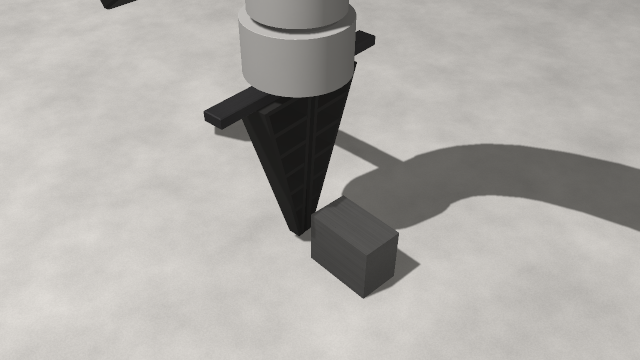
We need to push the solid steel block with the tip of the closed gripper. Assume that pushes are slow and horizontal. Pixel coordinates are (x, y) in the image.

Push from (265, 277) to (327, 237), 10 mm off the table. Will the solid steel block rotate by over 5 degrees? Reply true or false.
true
